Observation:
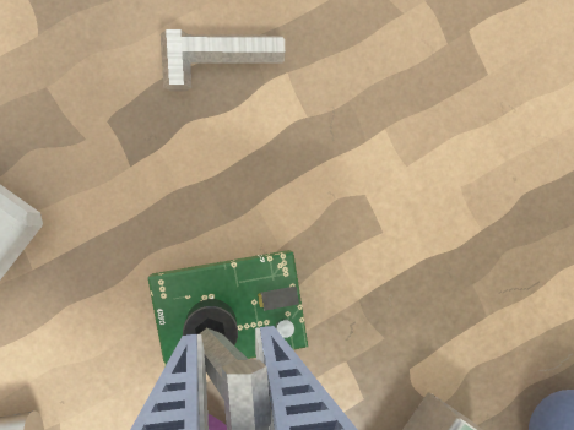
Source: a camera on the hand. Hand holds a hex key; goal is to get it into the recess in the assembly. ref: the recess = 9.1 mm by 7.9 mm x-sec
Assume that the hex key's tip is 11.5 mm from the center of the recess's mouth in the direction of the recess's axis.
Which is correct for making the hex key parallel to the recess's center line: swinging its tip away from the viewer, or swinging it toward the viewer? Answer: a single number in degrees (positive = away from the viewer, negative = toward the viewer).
-3

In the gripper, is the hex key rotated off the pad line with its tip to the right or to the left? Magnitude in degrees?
left, 13°

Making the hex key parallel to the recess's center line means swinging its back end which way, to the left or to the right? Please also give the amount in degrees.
left, 13°

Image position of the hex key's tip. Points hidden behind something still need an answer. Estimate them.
(208, 343)

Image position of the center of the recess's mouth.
(210, 333)

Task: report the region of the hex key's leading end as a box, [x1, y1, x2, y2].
[195, 330, 220, 357]

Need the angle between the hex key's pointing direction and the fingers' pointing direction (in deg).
44°

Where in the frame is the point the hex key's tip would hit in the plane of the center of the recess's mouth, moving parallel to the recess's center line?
(209, 331)
